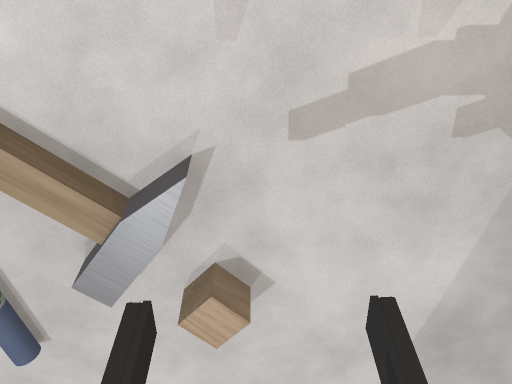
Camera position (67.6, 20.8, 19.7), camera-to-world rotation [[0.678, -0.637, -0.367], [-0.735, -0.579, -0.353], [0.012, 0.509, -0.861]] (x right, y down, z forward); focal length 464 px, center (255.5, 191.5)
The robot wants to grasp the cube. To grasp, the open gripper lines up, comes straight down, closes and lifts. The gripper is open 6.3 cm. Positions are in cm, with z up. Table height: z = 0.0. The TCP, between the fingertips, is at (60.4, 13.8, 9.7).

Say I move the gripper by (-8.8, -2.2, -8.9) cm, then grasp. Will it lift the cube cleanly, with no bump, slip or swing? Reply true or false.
false
